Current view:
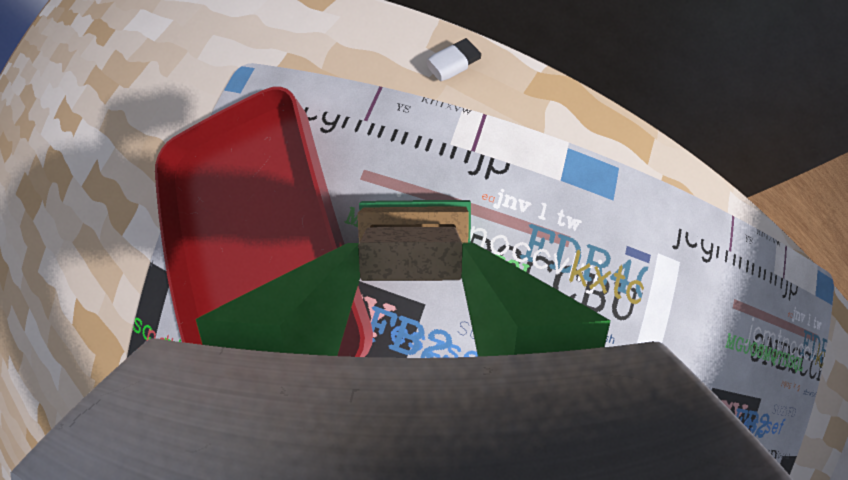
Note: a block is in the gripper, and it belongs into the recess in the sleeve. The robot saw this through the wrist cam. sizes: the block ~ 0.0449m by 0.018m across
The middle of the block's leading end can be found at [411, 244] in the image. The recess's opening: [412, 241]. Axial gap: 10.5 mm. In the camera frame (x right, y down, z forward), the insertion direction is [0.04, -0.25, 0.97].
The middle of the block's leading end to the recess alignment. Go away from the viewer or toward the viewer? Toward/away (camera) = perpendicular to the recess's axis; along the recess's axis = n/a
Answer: away
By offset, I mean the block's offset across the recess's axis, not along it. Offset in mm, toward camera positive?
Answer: 1 mm
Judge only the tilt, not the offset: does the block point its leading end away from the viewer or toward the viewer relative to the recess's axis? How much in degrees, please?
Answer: 1 deg toward
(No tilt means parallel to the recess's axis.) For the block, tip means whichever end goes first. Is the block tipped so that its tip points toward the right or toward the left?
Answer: Its tip points toward the left.
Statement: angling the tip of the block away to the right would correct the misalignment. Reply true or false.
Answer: true
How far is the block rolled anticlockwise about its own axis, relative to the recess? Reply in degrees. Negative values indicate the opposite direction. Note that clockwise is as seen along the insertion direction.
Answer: -1
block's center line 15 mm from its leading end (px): [410, 253]
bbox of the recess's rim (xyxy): [369, 224, 456, 258]
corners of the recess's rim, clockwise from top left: [369, 224], [456, 224], [455, 258], [371, 258]
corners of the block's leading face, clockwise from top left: [366, 227], [456, 226], [455, 260], [367, 261]
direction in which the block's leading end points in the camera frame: [-0.02, -0.28, 0.96]
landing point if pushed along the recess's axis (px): [412, 239]
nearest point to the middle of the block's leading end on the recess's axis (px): [411, 246]
